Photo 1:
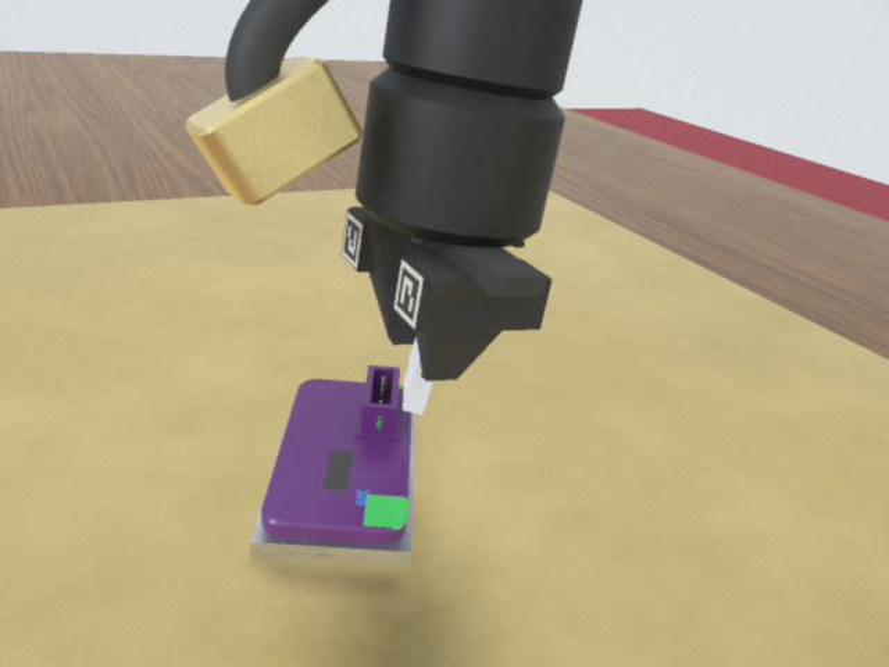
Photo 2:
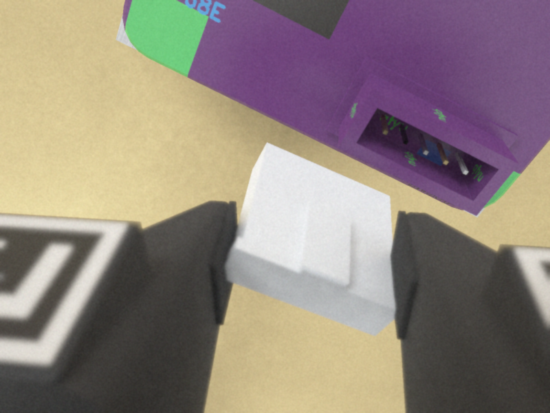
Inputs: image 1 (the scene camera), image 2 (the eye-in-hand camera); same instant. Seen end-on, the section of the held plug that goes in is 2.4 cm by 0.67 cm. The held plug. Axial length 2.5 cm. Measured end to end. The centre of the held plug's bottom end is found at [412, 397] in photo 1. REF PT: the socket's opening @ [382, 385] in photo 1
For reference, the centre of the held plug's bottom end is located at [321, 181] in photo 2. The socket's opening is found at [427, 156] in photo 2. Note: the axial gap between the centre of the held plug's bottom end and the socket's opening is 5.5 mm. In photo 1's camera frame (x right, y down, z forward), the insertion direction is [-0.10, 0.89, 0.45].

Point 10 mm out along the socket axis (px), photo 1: [383, 362]
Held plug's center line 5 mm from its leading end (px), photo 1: [416, 384]
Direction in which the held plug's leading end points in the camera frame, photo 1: [-0.29, 0.89, 0.34]
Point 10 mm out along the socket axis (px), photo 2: [434, 181]
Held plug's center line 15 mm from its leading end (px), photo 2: [315, 243]
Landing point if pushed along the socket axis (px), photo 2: [322, 168]
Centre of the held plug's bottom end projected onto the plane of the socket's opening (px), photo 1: [411, 410]

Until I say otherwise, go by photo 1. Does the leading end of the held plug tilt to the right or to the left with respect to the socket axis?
Left

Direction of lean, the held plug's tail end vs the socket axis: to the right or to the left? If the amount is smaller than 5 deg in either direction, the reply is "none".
Right

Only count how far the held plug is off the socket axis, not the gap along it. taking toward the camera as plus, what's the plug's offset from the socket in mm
+15.3 mm

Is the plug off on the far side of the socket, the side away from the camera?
No

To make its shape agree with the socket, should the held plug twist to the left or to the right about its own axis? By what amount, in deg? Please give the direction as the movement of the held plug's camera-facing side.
0 deg

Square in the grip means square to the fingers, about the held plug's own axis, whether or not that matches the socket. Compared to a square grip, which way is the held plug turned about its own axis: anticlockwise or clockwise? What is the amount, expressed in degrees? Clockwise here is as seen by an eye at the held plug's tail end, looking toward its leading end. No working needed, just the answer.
24 deg clockwise

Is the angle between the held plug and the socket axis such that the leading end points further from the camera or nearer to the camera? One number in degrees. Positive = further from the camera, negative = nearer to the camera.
-5

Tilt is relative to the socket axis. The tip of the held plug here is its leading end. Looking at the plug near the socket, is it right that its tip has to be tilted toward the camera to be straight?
No
